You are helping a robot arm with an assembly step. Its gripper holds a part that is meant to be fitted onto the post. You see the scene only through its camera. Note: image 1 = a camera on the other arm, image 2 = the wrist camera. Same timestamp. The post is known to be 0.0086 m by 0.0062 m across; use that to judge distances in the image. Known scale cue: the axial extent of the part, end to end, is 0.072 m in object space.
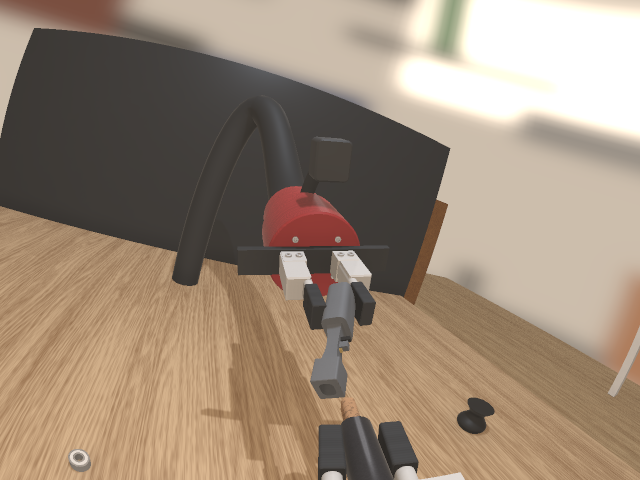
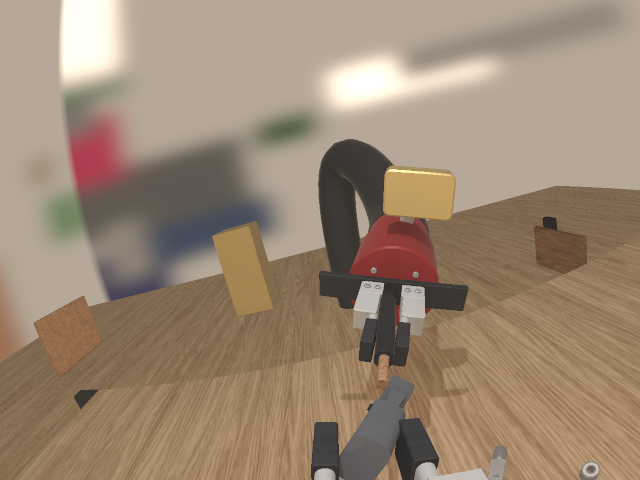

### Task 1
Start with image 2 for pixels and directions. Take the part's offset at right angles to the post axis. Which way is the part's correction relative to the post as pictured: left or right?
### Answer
Left

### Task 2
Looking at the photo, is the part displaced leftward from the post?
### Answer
No

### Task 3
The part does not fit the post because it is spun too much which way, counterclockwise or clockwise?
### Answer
clockwise

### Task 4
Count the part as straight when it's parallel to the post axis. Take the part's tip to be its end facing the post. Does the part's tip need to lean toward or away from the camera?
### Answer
It needs to lean toward the camera.

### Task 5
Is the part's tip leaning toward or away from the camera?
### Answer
It's leaning away from the camera.

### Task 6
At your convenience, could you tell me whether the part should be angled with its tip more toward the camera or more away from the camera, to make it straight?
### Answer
Toward

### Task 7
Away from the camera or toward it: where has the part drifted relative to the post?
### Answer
Toward it

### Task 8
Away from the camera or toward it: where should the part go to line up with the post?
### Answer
Away from it

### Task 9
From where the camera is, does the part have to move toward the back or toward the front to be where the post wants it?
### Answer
back

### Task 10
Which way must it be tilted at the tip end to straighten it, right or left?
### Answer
left

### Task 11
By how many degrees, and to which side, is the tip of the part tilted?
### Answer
9° to the right

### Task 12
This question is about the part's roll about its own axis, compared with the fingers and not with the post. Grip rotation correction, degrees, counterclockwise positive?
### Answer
+26°

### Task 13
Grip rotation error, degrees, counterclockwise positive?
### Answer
-26°
